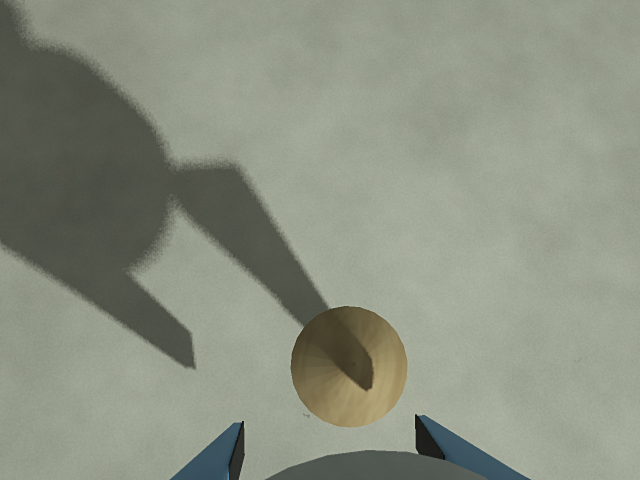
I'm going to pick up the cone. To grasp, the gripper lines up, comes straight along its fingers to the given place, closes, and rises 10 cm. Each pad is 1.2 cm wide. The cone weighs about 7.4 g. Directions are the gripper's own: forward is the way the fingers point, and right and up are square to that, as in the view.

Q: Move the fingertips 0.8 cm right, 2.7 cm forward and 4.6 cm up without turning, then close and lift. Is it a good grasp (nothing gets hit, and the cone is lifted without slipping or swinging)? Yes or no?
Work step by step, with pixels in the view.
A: Open fingertips: [269, 297] and [414, 293]
Their height above the table: 1.5 cm
Way in: clear.
Between the pads: nothing. They close 1.1 cm to the side of it.
Answer: No

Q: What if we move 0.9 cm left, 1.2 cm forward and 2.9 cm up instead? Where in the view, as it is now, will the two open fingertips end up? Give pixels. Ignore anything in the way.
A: [222, 347] and [382, 342]
